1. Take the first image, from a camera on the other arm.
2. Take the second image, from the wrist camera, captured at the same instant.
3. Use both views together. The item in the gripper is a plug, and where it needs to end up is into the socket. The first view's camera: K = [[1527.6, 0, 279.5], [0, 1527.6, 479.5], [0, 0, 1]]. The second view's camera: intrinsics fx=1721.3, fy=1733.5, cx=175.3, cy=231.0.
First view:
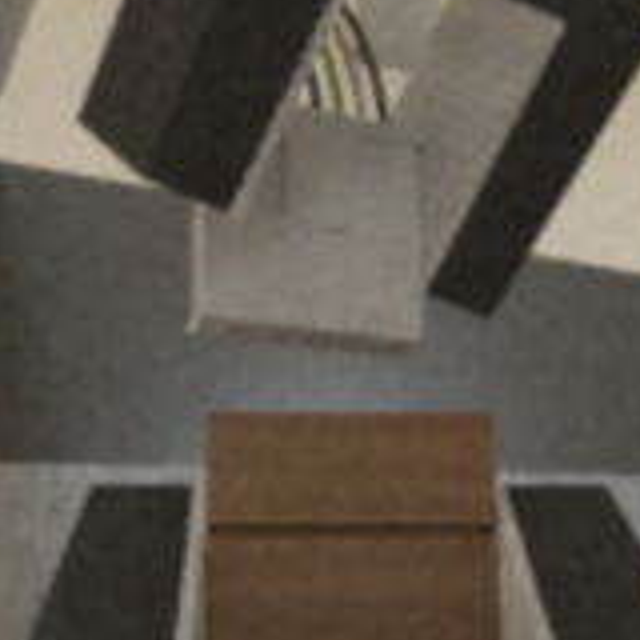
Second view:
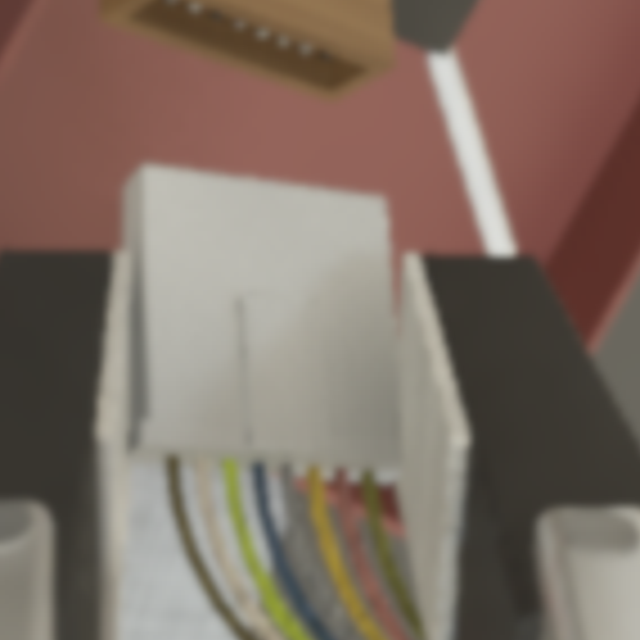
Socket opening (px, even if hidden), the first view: (347, 426)
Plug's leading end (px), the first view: (307, 338)
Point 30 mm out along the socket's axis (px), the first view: (343, 145)
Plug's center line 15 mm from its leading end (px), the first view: (306, 204)
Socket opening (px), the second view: (252, 44)
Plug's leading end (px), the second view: (255, 191)
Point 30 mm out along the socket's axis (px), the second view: (272, 378)
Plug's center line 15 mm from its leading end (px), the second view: (265, 356)
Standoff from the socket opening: 11.0 mm
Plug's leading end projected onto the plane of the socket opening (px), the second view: (248, 78)
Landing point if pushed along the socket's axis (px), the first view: (308, 443)
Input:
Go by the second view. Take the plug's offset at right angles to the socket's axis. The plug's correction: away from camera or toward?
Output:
Toward the camera.
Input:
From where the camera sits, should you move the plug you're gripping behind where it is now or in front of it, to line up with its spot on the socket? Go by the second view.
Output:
In front
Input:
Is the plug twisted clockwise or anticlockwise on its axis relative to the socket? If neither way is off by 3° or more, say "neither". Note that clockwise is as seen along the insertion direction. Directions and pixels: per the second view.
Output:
Anticlockwise
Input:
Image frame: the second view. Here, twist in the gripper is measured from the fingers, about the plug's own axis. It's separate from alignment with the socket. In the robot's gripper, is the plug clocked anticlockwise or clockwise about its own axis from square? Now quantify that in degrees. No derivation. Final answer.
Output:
22° clockwise
